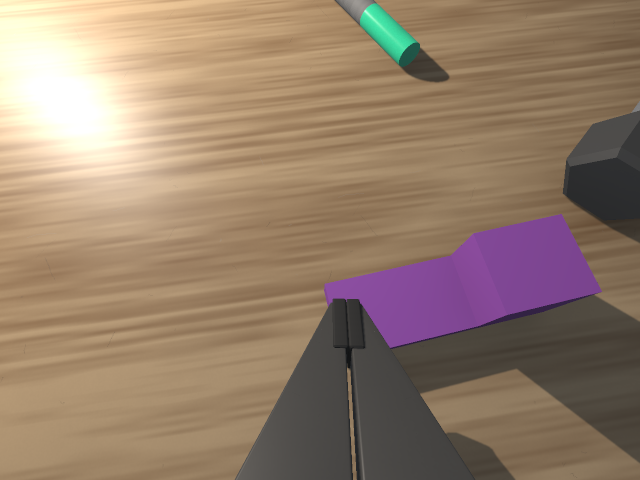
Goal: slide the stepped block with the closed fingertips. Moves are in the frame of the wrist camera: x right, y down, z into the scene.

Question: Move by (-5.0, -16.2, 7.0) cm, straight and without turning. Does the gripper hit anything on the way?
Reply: No.

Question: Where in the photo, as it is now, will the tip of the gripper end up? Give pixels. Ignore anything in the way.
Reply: (248, 2)

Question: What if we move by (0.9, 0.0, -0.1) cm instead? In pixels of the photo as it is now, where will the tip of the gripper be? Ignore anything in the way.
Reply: (370, 309)

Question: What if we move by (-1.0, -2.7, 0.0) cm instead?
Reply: (319, 239)

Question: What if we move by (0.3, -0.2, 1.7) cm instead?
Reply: (349, 297)

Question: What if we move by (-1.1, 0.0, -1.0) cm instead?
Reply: (316, 314)

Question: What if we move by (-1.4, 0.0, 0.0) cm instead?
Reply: (309, 309)

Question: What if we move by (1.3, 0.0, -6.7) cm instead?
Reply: (430, 369)
